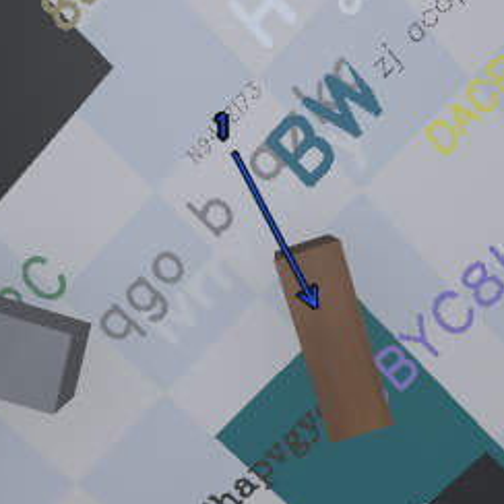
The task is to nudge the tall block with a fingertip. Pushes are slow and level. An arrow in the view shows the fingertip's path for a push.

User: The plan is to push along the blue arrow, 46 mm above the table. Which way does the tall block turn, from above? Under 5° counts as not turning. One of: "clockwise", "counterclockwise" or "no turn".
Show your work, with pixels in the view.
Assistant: The push goes from (234, 153) to (314, 305).
In the view, it goes mostly down.
The center of mass is at (329, 331). Projected to the push's height, it's at (331, 336).
The push's line passes through the center of mass.
Pushing down, through the center of mass, slides it with almost no turn.
Answer: no turn
